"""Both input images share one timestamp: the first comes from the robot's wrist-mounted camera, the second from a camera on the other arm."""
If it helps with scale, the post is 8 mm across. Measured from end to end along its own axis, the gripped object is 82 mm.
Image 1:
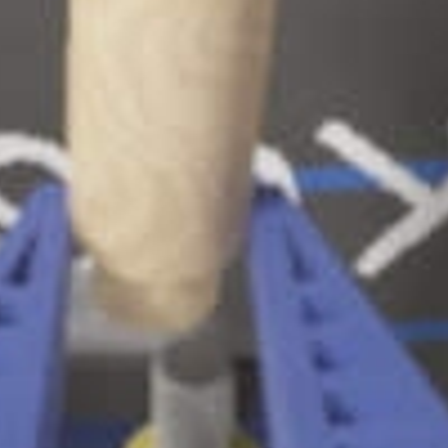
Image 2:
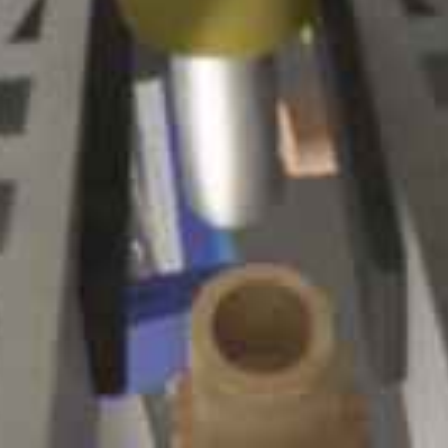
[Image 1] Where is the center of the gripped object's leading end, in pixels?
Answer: (154, 288)
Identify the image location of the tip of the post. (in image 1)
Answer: (193, 362)
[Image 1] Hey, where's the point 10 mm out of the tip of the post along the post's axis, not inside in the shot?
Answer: (193, 298)
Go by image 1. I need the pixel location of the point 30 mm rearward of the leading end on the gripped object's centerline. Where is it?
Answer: (169, 49)
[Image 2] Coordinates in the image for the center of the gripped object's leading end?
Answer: (262, 325)
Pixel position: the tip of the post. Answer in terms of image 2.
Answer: (234, 193)
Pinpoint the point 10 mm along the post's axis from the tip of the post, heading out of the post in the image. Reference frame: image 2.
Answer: (241, 288)
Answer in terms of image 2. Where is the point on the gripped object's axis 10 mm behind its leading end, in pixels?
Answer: (268, 409)
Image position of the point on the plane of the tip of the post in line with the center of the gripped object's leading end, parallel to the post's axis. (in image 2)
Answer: (255, 229)
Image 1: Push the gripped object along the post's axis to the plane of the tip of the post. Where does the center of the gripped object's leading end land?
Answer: (156, 352)
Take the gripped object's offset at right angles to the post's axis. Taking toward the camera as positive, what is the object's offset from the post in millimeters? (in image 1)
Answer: -1.3 mm
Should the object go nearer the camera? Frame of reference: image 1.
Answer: Yes
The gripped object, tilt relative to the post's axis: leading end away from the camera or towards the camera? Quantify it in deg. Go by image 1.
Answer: 0 deg
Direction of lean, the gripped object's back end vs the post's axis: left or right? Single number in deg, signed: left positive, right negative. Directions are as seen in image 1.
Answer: -3
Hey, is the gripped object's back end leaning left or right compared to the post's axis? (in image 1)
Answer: right
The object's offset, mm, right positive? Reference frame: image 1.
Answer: -3.7 mm
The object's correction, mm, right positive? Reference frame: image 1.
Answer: 3.7 mm
